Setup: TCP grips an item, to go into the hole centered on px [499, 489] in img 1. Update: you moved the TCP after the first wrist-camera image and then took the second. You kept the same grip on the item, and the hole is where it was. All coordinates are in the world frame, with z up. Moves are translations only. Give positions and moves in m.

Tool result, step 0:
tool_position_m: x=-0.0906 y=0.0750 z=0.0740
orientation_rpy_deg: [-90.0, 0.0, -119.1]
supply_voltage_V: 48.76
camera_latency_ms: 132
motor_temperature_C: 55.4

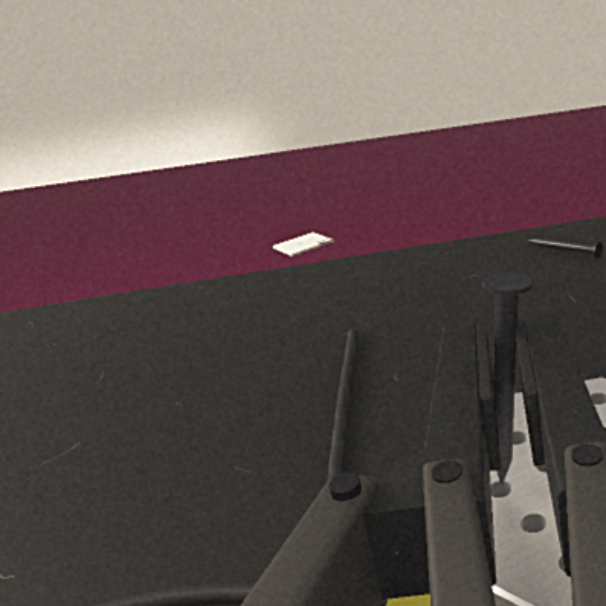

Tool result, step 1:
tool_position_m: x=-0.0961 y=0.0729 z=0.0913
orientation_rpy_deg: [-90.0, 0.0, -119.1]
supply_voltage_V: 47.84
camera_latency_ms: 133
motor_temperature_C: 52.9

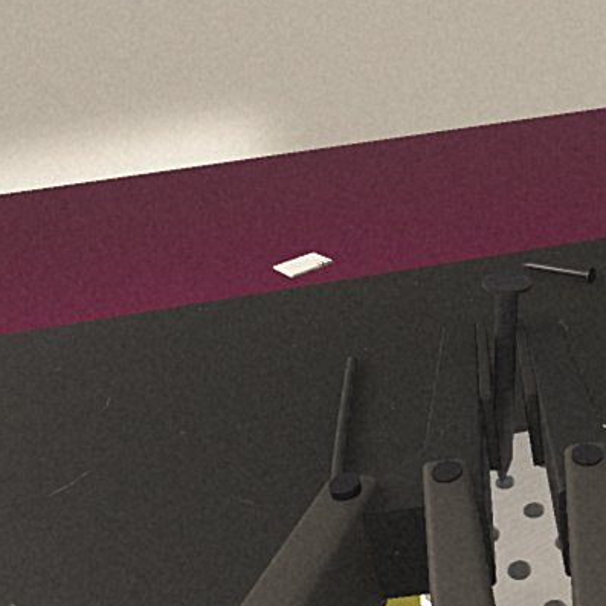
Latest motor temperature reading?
52.9 C
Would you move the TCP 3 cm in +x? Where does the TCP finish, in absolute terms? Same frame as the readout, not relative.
x=-0.0661 y=0.0729 z=0.0913
